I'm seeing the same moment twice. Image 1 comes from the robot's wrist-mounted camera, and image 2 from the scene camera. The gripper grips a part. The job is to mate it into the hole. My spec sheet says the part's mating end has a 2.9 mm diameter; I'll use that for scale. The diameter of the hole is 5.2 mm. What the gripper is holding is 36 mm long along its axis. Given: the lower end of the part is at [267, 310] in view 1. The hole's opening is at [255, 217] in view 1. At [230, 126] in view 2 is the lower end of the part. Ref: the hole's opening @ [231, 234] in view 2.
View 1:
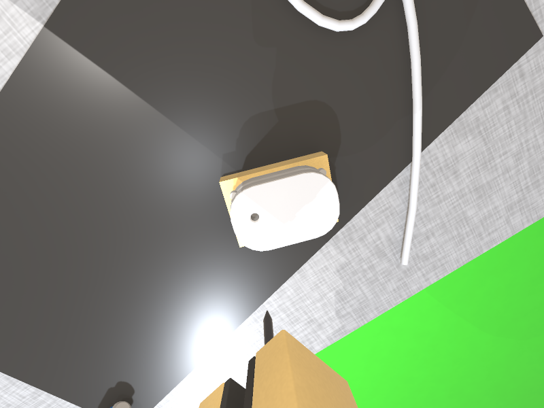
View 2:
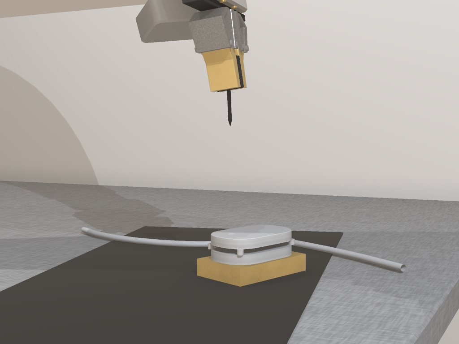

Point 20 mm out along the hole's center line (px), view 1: [256, 230]
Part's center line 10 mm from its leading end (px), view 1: [268, 333]
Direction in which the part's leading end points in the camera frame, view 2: [0.04, 0.99, 0.12]
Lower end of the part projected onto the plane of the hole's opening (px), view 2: [231, 234]
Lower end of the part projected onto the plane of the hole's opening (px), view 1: [255, 216]

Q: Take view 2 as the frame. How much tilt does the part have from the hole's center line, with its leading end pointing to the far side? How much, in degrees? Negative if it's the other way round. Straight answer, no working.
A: 2

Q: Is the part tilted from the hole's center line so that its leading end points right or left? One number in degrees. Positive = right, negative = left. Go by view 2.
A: 2
